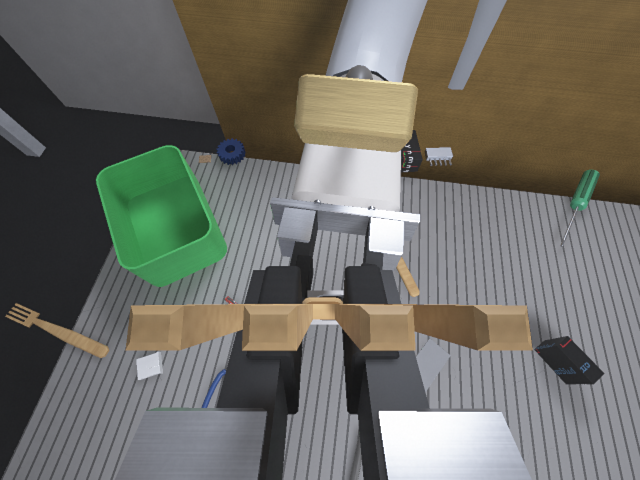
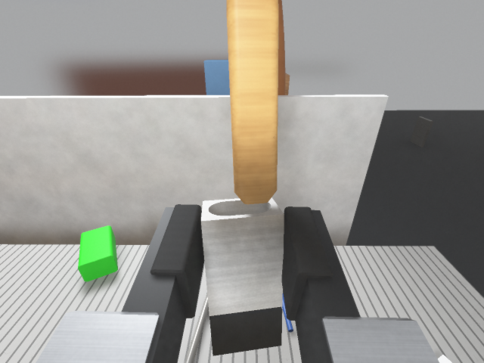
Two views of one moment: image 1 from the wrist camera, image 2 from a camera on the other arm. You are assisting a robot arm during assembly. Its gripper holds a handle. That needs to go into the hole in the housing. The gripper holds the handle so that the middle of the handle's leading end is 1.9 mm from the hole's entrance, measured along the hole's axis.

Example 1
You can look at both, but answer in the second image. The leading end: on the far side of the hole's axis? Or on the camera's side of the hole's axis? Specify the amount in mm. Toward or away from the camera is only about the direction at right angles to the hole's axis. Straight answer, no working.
Camera's side, 0.4 mm
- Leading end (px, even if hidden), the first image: (322, 305)
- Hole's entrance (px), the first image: (332, 307)
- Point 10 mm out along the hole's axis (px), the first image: (333, 307)
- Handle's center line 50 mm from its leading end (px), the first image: (322, 306)
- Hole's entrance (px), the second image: (240, 207)
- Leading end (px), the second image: (255, 201)
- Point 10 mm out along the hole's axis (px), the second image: (239, 179)
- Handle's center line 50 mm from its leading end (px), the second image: (253, 36)
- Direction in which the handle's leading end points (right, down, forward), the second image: [0.03, 0.96, 0.27]
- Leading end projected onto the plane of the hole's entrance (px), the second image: (255, 207)
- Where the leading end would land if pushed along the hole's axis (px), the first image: (322, 305)
